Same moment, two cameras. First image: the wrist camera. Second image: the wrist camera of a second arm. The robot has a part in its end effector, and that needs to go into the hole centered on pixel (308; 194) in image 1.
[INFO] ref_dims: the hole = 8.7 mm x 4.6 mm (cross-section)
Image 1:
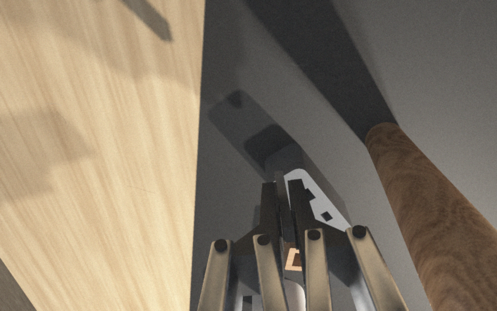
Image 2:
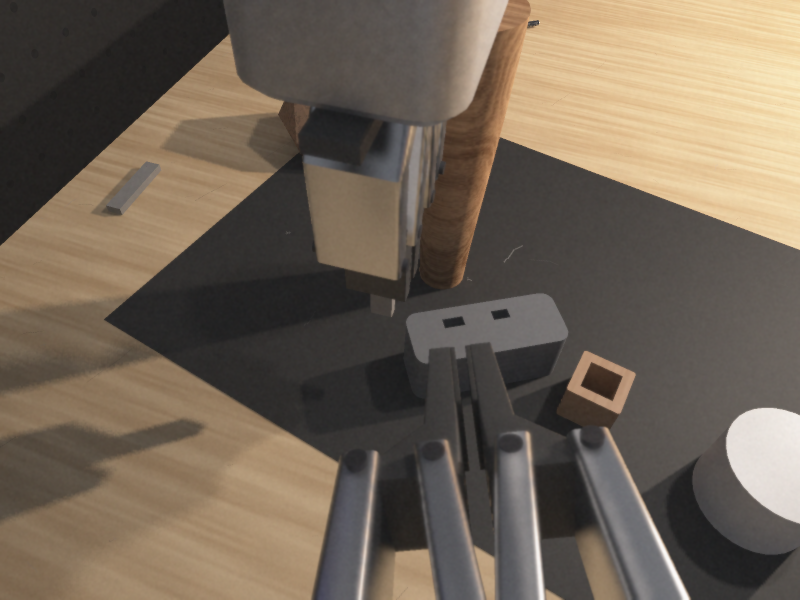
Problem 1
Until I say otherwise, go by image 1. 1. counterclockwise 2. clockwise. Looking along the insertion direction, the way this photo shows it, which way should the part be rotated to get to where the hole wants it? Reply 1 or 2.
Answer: 1
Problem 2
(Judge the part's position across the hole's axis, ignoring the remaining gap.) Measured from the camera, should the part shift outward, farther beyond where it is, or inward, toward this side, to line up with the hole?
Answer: Outward
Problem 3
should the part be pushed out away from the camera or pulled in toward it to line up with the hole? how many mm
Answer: pushed out away from the camera, 27 mm
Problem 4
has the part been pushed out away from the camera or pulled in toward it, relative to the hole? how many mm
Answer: pulled in toward the camera, 27 mm
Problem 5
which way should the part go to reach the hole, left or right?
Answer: right
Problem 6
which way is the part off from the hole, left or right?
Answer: left
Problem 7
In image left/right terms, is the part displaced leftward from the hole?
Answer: Yes
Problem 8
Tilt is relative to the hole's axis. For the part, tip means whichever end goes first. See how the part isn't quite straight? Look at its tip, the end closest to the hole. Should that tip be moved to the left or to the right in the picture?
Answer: Right
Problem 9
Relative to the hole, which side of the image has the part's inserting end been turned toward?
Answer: Left
